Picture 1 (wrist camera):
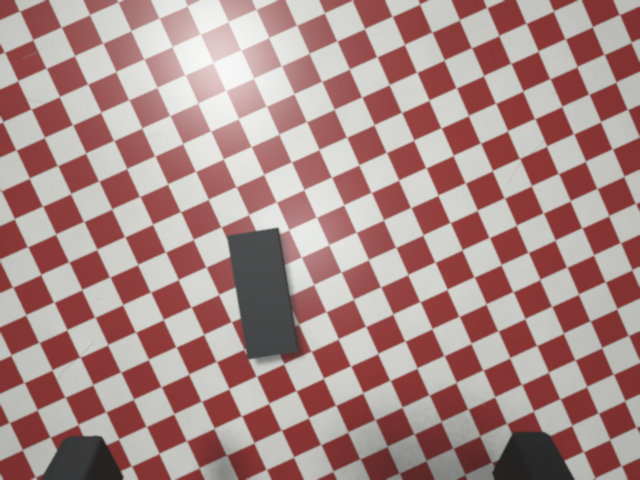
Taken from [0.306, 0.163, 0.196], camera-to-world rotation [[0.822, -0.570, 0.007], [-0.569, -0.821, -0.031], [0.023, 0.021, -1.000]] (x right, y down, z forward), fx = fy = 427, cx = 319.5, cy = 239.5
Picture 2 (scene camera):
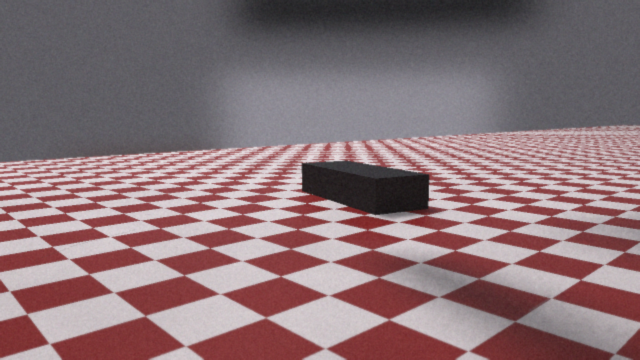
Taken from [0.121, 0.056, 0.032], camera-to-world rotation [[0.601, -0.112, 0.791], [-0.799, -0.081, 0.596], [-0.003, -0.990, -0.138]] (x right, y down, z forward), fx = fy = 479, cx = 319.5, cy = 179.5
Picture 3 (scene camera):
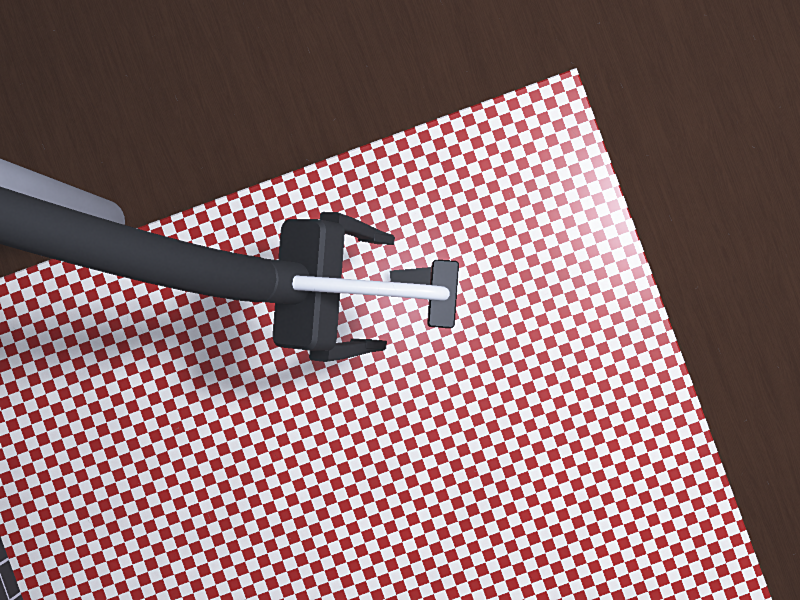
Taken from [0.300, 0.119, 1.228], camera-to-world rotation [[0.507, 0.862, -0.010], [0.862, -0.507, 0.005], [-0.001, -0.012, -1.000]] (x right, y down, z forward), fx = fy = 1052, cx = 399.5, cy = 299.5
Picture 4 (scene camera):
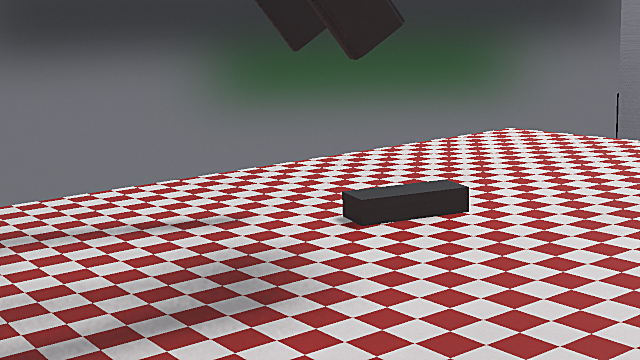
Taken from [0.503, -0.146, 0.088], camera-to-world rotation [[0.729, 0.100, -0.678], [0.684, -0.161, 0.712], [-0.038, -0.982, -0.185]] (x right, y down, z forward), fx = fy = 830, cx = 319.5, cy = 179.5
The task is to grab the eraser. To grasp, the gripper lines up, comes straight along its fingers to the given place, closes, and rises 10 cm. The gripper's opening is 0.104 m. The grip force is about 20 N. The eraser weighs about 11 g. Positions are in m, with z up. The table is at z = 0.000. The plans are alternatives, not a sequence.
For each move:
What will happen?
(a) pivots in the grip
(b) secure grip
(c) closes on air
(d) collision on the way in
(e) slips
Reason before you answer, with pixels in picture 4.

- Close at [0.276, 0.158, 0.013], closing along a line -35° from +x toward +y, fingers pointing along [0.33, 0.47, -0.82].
Open fingertips: [386, 167] and [460, 208]
Their height above the table: 0.013 m
Way in: clear.
The fingers overlap it by 0.005 m from their tips.
Width at the pads: 0.022 m
Once gripped, the pads press on it about 10° from head-on.
Weight: about 11 g
Center of mass: [405, 201]
The pads can hold that.
Answer: b

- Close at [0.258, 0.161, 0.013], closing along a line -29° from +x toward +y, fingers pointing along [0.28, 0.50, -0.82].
Open fingertips: [354, 164] and [439, 201]
Their height above the table: 0.013 m
Way in: clear.
The fingers overlap it by 0.006 m from their tips.
Width at the pads: 0.023 m
Once gripped, the pads press on it about 10° from head-on.
Weight: about 11 g
Center of mass: [405, 201]
The pads can hold that.
Answer: b
